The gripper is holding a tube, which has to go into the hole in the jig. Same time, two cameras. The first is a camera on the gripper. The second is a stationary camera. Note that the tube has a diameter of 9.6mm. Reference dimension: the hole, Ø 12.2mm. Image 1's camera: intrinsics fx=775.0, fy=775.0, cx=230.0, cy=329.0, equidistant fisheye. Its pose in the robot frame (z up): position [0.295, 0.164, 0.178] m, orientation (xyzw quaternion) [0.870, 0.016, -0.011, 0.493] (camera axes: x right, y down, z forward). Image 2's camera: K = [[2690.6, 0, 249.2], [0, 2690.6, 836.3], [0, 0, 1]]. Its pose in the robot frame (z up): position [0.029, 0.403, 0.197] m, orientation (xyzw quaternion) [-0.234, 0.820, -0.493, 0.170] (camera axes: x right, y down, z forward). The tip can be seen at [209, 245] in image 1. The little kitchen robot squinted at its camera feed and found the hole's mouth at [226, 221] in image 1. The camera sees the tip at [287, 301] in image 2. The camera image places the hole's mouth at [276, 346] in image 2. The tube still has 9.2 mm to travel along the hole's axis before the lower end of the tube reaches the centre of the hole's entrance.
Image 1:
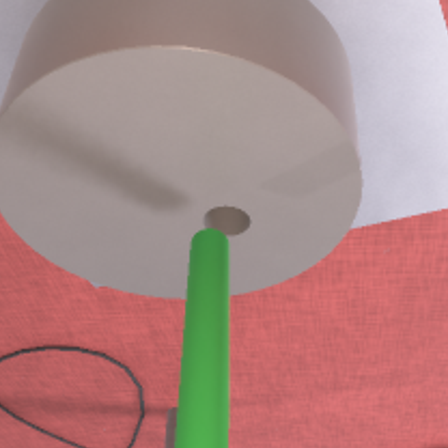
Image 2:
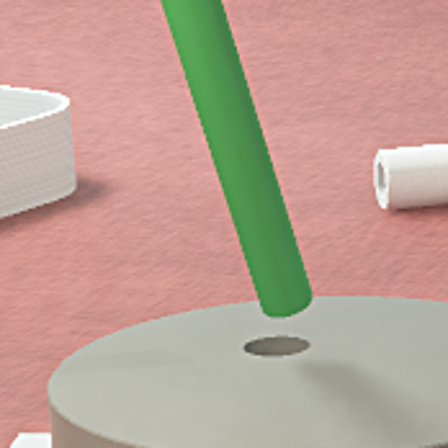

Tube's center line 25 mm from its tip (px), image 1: [207, 303]
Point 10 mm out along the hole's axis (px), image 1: [225, 252]
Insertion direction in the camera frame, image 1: [0.04, -0.86, 0.51]
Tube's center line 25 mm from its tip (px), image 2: [249, 182]
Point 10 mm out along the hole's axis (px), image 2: [274, 292]
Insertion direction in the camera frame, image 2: [0.05, 0.89, 0.46]
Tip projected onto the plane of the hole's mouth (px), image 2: [289, 351]
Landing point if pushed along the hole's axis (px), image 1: [211, 216]

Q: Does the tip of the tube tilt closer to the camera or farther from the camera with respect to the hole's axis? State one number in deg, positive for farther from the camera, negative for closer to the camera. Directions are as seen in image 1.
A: 22

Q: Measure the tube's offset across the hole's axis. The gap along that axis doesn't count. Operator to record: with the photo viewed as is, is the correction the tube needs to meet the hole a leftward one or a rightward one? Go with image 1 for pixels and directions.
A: Rightward

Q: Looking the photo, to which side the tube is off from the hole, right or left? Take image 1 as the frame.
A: Left

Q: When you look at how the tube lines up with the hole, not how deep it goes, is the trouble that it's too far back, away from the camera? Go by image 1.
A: No

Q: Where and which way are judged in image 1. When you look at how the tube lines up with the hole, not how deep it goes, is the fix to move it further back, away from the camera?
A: Yes
